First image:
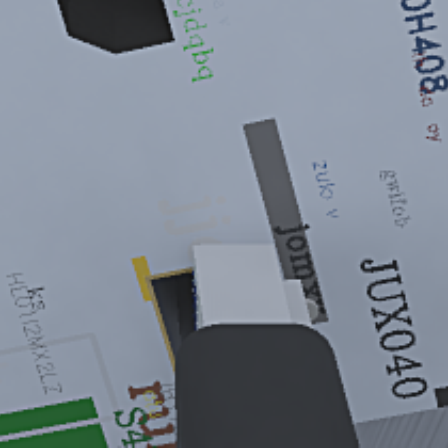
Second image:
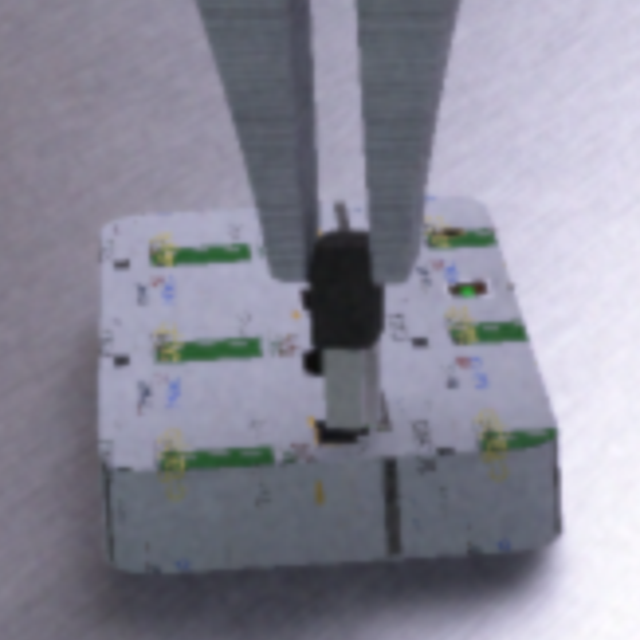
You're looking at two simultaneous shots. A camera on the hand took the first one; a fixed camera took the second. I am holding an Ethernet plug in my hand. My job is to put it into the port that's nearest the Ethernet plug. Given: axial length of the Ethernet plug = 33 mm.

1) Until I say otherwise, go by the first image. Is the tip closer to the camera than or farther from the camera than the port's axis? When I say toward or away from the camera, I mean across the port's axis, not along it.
Closer
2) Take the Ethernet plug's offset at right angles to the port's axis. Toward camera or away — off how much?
3 mm toward the camera.
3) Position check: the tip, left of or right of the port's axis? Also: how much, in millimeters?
2 mm right
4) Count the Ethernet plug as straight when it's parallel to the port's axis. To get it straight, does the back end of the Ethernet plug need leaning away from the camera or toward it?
Away from the camera
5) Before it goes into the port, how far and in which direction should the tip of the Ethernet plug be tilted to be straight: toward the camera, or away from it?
7° toward the camera
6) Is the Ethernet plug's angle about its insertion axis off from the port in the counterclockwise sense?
No.
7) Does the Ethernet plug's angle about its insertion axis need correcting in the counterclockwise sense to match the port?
Yes.
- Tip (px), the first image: x=233, y=305
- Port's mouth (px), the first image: x=207, y=327
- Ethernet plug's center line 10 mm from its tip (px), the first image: x=246, y=385
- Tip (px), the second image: x=349, y=421
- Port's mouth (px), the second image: x=335, y=431
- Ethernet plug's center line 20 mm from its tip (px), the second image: x=347, y=311
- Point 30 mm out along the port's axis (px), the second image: x=326, y=272
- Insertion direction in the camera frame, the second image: [0.07, 0.98, 0.21]
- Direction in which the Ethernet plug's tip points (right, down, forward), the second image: [0.03, 1.00, 0.09]
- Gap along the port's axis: 1 mm
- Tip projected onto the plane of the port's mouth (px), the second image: x=349, y=425
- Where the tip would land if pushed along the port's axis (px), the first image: x=232, y=298
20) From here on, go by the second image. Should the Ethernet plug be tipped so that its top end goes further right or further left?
left
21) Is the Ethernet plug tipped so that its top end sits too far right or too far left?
right
